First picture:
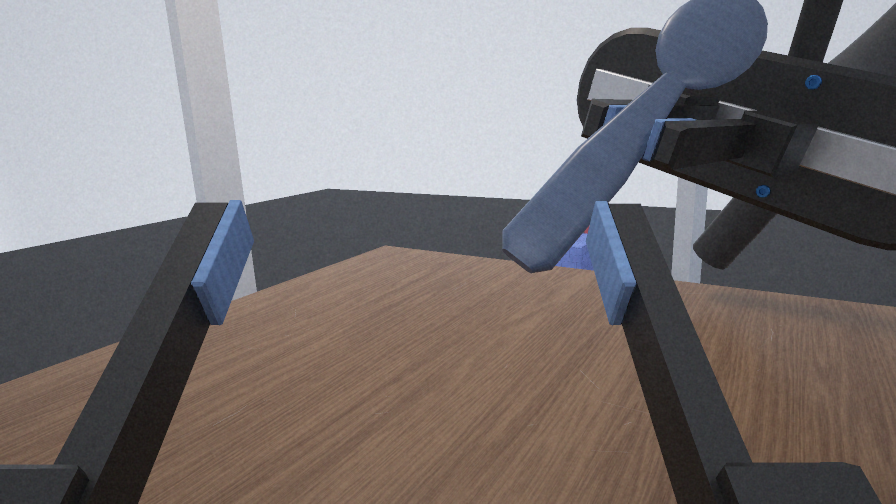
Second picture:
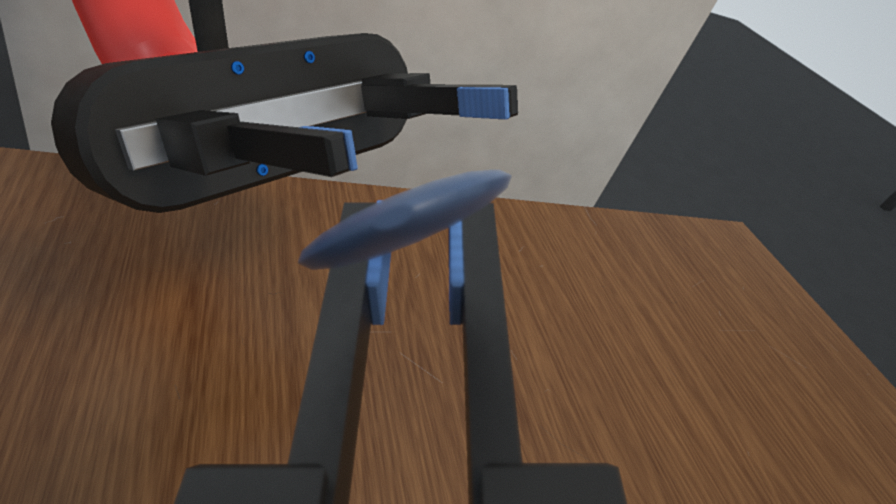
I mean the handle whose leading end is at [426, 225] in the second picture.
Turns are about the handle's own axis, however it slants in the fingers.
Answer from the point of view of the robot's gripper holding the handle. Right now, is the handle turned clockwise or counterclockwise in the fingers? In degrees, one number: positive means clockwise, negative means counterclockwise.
-23
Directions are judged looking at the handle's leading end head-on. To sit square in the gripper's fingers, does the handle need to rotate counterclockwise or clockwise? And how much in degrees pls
23° counterclockwise
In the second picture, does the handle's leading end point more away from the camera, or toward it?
away
